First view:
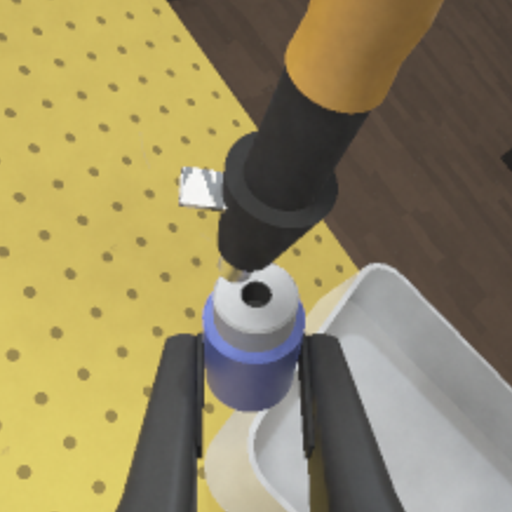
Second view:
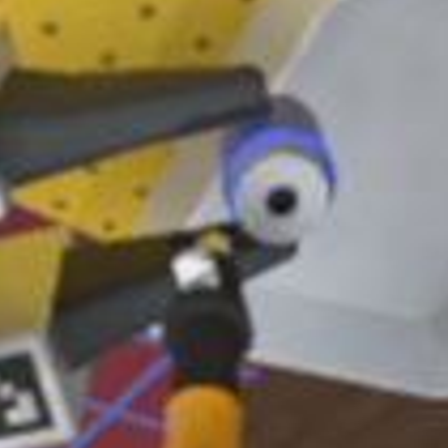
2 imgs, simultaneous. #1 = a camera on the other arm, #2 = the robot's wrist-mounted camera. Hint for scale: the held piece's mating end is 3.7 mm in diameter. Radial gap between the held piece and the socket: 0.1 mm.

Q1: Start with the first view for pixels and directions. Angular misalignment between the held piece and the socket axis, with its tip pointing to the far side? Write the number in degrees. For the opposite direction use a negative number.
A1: 5
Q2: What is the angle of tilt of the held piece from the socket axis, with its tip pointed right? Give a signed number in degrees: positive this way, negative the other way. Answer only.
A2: -13
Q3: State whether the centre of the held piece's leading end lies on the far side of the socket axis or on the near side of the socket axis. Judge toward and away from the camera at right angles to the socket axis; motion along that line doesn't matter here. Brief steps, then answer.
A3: The first view: tip at (234, 268), socket at (256, 294)
The second view: tip at (212, 246), socket at (282, 201)
Let g be the gap along the axis, d the offset away from the first view's camera, and s the offset to the right in the first view
s ≈ -2.7 mm
In the first view it looks 2.5 mm out along the axis: 0.53 g + 0.85 d + 0.02 s = 2.5
In the second view it looks -8.4 mm across the axis (right is positive): 1.0 d - 0.06 s = -8.4
Solving: g = 18.6 mm, d = -8.6 mm
Answer: near side
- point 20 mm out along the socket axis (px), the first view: (264, 195)
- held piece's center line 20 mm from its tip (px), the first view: (299, 143)
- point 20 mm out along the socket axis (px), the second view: (293, 261)
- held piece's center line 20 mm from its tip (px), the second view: (206, 363)
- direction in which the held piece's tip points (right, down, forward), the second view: [0.08, -0.71, 0.70]
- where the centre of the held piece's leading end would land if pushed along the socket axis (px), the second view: (210, 191)
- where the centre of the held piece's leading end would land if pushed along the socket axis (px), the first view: (231, 350)
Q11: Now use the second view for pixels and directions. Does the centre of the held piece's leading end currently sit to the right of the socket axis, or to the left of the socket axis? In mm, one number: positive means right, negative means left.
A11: -8.7
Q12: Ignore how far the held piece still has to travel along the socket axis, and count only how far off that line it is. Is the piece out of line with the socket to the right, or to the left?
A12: left
